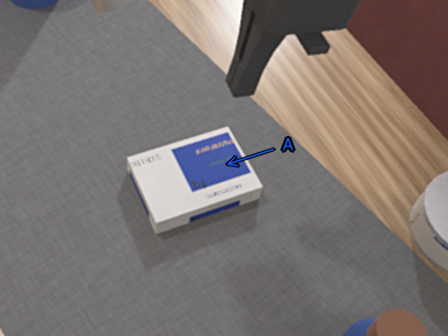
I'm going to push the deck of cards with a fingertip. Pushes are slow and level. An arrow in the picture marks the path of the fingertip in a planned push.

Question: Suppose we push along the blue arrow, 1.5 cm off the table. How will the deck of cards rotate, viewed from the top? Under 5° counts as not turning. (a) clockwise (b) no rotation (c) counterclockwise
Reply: b
